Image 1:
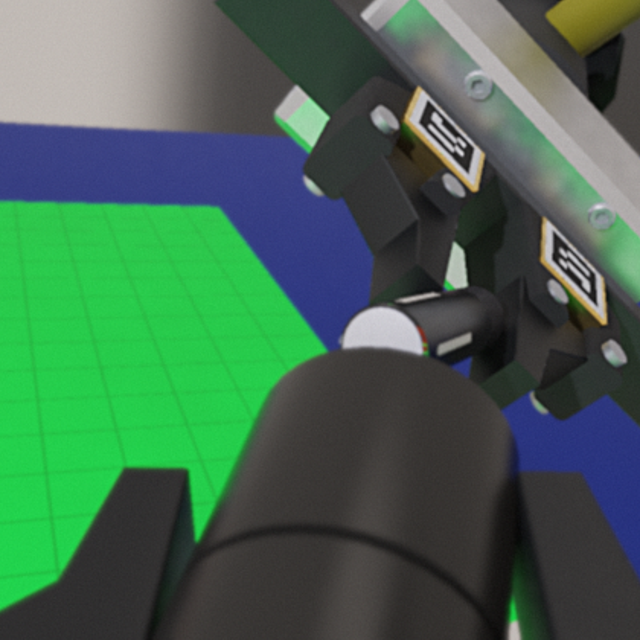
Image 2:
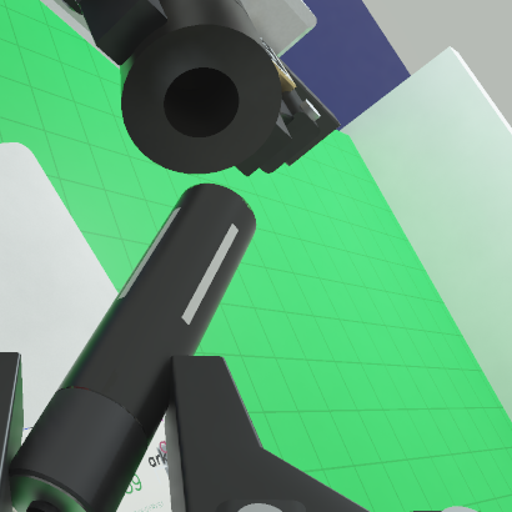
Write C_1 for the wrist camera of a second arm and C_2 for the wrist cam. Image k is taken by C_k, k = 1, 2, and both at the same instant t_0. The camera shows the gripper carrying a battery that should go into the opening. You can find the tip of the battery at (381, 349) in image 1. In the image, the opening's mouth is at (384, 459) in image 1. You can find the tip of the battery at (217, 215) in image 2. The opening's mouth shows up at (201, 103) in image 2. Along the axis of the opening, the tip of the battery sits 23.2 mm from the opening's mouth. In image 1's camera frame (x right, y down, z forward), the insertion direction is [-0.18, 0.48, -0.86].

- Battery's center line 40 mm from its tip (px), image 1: (466, 321)
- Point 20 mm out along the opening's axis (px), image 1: (414, 339)
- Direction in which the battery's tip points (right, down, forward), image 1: [-0.33, 0.03, -0.94]
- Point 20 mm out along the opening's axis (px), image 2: (217, 164)
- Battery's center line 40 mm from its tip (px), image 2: (70, 473)
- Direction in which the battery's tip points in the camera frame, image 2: [0.43, -0.59, 0.68]
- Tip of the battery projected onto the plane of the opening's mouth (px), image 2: (199, 137)
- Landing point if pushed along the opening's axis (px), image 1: (339, 486)
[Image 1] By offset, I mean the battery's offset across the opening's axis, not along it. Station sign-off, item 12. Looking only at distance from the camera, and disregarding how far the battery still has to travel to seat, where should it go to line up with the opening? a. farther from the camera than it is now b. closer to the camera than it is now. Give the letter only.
b
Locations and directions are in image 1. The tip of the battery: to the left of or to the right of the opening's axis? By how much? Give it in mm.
Left, 3.2 mm
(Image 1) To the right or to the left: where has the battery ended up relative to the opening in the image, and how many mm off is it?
To the left, 3.2 mm
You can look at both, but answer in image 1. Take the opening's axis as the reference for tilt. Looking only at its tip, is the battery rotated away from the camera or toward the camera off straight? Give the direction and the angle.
Toward the camera, 23°
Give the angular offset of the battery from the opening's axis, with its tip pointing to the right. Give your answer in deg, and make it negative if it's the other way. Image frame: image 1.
-16
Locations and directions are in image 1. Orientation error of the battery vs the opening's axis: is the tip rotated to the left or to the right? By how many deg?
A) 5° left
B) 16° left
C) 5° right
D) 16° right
B
